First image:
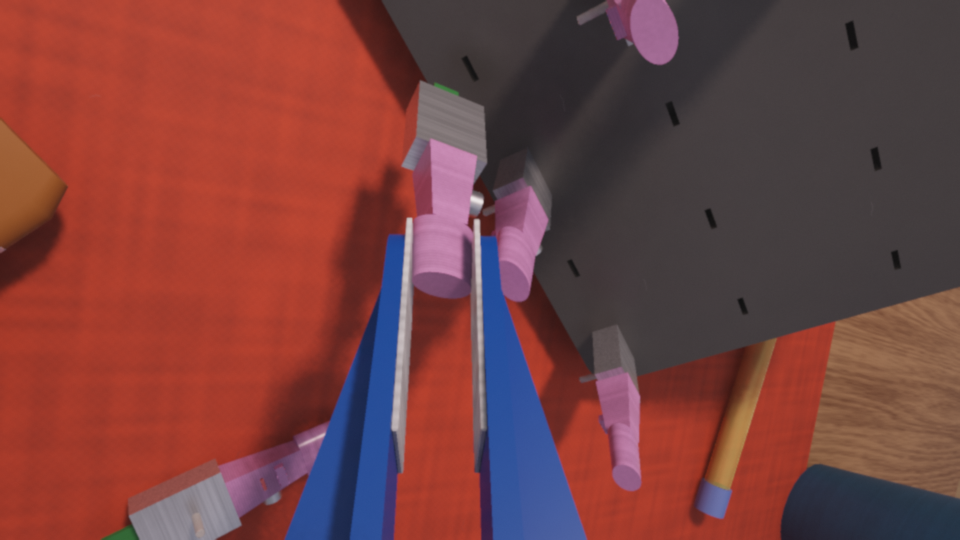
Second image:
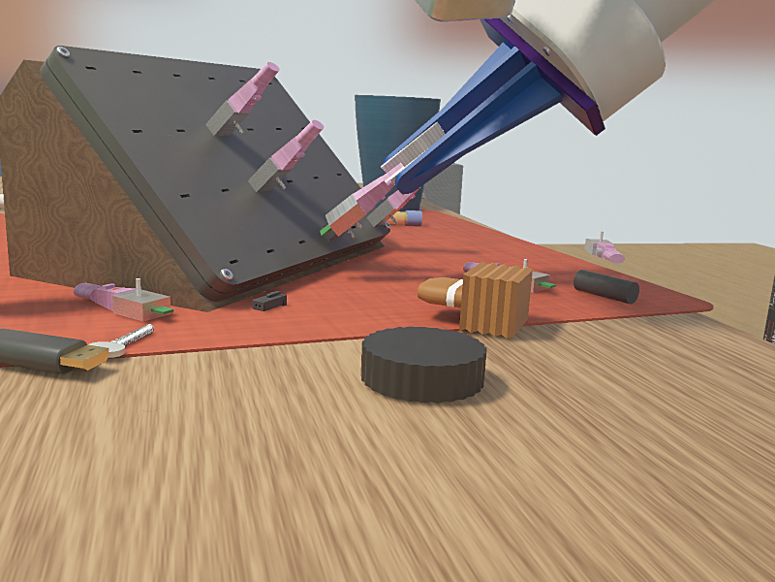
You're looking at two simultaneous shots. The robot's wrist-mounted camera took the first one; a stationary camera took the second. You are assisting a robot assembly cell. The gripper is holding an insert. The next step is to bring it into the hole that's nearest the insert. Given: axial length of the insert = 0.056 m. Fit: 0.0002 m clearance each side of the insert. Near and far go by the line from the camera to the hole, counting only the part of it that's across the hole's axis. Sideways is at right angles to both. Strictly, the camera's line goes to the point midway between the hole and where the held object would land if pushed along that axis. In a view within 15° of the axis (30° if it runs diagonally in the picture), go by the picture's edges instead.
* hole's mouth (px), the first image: (470, 69)
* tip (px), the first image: (445, 89)
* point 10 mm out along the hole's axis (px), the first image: (463, 80)
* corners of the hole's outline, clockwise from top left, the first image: (461, 58), (466, 55), (479, 79), (473, 82)
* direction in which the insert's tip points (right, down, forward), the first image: [-0.03, -0.77, 0.63]
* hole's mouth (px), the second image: (302, 242)
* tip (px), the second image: (321, 234)
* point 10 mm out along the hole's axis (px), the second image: (314, 230)
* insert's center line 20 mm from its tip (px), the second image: (350, 210)
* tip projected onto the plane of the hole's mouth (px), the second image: (306, 248)
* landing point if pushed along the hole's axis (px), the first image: (454, 75)
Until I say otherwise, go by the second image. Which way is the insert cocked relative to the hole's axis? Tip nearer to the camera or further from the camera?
nearer
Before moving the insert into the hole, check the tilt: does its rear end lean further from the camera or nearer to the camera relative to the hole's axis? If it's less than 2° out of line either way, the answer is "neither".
further
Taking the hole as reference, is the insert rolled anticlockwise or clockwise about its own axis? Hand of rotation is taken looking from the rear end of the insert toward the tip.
anticlockwise
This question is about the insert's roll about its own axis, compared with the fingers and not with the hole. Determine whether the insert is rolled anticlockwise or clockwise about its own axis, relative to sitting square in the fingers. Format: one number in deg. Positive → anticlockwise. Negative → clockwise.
-23
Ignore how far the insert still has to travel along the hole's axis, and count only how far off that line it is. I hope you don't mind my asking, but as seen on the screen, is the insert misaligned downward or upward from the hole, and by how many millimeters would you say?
Downward, 4 mm
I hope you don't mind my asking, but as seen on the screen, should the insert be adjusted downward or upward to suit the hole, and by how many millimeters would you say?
Upward, 4 mm
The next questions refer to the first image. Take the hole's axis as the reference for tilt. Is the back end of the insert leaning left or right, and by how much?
Right, 16°
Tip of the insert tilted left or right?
Left
